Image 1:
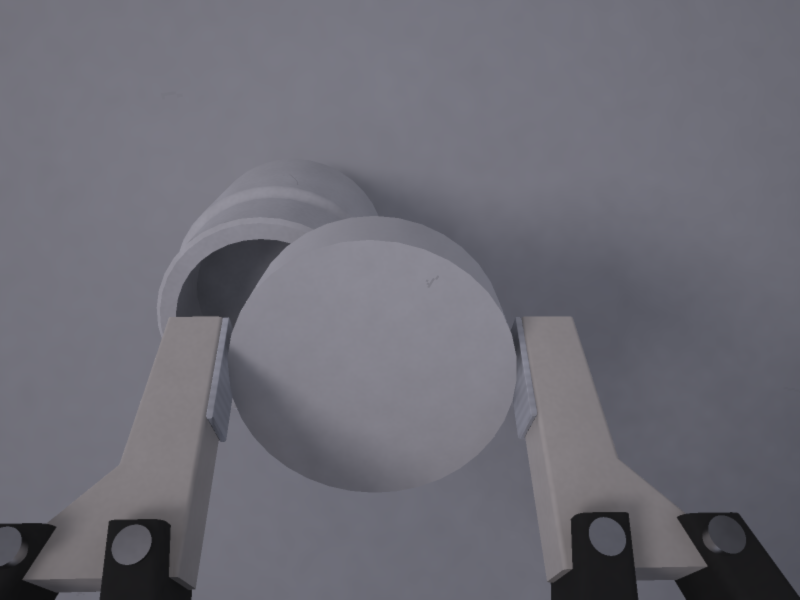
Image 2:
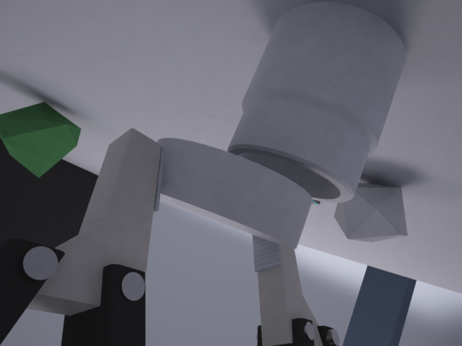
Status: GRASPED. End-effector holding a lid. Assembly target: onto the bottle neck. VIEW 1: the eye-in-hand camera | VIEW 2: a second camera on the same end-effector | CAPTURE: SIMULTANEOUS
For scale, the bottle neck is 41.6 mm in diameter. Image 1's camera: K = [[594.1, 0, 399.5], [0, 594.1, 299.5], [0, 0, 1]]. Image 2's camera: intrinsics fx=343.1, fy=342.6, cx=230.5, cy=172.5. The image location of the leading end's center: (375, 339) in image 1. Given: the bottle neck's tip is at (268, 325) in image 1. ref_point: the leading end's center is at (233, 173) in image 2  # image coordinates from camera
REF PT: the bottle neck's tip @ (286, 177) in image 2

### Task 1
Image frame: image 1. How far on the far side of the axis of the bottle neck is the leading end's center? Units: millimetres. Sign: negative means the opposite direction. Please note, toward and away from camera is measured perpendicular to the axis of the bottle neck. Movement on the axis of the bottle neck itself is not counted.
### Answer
-5.1

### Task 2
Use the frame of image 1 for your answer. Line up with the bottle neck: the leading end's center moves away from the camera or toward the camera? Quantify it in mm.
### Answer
Away, 5.1 mm

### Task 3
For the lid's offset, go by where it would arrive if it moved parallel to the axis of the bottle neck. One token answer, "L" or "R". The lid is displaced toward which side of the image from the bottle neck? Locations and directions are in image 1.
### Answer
R

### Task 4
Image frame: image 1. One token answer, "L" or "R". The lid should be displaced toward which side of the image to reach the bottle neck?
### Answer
L
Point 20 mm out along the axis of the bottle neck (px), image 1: (248, 381)
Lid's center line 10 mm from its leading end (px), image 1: (373, 367)
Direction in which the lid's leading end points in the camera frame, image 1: [0.00, -0.39, 0.92]
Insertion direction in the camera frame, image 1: [-0.04, -0.40, 0.92]
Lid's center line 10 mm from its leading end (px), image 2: (220, 207)
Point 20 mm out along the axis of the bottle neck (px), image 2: (264, 236)
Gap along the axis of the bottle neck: 8.1 mm
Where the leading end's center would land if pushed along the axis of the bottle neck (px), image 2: (244, 147)
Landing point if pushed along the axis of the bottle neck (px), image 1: (375, 320)
